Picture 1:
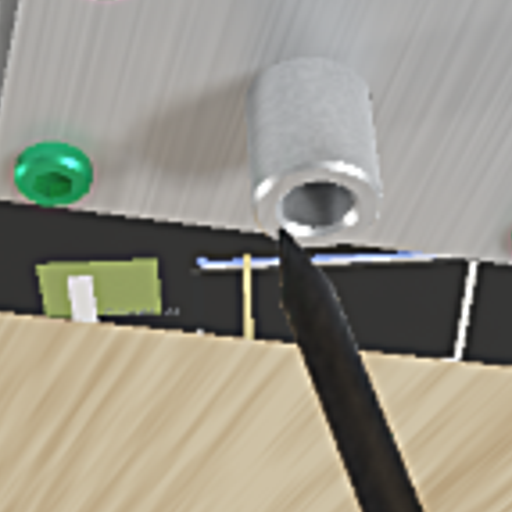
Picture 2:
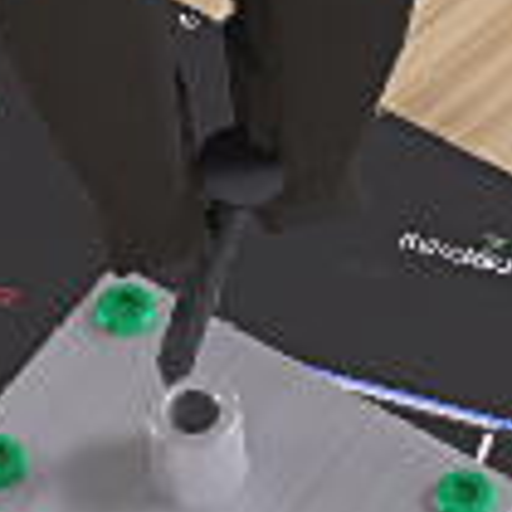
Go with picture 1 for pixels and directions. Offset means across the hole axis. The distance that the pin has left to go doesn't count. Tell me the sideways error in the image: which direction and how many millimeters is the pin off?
Left, 3 mm
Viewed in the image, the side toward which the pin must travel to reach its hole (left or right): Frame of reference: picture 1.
Right
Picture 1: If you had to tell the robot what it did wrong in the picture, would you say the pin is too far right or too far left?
I'd say it's too far left.
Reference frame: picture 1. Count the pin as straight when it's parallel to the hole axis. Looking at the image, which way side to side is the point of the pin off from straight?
Left
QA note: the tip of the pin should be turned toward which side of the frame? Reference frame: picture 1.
Right
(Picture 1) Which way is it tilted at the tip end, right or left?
left
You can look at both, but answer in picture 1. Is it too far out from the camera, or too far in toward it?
Too far in toward the camera, 1 mm.
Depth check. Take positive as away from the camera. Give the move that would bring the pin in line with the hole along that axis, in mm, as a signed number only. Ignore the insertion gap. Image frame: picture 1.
+1
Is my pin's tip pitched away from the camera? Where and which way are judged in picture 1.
No.
